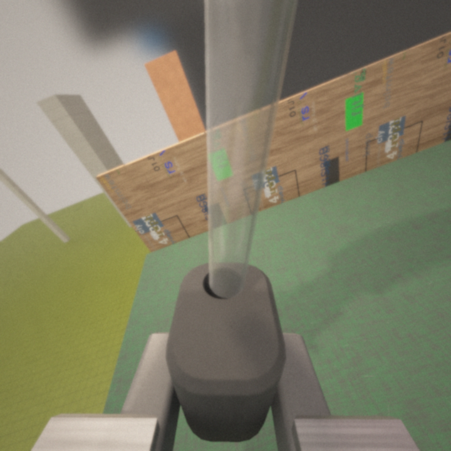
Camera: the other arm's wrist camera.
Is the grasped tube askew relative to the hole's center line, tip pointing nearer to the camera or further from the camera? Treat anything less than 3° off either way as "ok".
further
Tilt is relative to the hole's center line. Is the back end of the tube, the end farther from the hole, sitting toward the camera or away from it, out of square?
Toward the camera
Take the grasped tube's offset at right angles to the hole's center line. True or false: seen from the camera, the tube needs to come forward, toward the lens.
False
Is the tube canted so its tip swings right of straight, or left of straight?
Left
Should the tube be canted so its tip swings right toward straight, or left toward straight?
Right
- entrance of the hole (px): [222, 282]
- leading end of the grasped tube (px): [226, 281]
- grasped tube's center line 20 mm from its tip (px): [232, 215]
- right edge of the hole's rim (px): [242, 282]
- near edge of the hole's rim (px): [222, 299]
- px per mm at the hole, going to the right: 3.8
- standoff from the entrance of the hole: 4.8 mm
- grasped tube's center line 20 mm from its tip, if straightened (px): [227, 206]
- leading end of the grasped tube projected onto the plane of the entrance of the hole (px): [226, 295]
